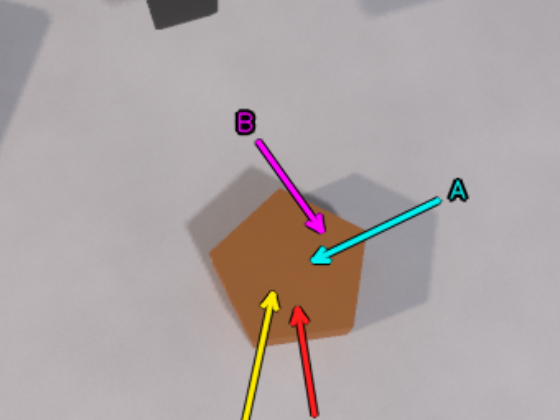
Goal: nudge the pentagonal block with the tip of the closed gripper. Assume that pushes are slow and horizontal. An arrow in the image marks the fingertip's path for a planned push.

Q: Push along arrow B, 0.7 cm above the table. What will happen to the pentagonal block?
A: It slides, and turns clockwise by about 25° (seen from above).
